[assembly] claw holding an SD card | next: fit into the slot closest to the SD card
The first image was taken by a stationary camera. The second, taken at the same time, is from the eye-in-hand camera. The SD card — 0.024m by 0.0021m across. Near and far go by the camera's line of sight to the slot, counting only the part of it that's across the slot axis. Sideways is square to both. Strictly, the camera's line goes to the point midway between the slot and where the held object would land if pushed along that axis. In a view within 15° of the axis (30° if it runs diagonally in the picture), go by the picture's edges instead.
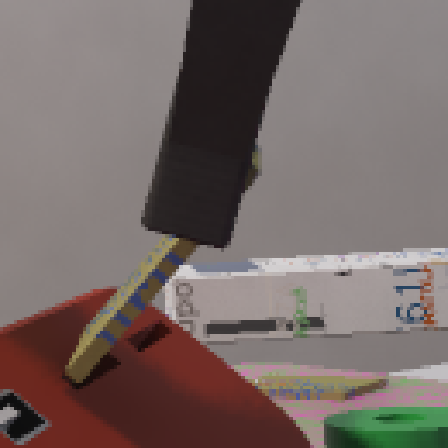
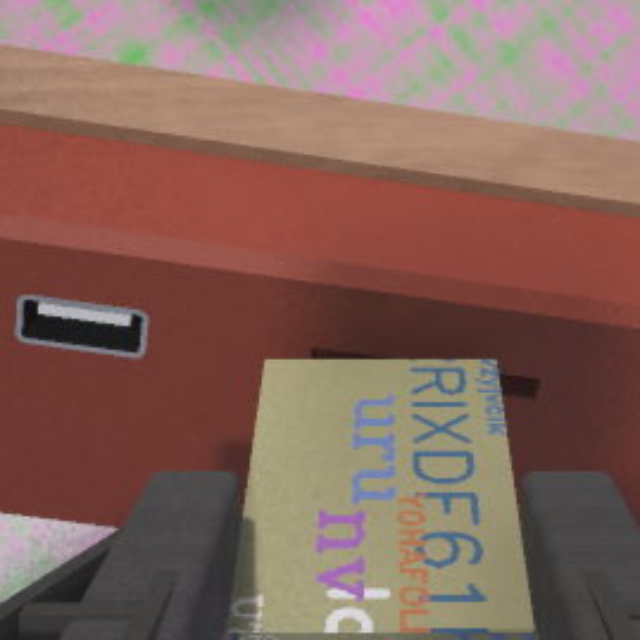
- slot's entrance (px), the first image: (92, 369)
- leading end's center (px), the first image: (82, 355)
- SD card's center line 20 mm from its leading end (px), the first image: (188, 231)
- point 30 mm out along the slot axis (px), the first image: (241, 179)
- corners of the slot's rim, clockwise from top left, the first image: (59, 376), (105, 350), (121, 363), (77, 391)
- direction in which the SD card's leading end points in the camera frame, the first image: [-0.60, 0.77, 0.22]
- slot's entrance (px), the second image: (425, 373)
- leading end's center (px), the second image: (380, 366)
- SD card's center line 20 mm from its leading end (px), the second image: (380, 518)
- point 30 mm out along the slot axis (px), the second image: (436, 609)
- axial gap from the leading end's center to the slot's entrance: 2 mm
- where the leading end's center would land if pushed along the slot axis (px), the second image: (380, 355)
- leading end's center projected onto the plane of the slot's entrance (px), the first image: (72, 366)
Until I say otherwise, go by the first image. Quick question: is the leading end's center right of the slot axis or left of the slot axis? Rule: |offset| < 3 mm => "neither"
neither
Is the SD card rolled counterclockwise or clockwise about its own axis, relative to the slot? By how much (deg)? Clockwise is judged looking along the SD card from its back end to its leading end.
9° counterclockwise
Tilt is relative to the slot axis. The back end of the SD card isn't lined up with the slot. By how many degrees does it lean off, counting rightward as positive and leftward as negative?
+2°
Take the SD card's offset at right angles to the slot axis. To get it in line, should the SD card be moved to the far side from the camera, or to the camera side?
To the far side from the camera, 5 mm.
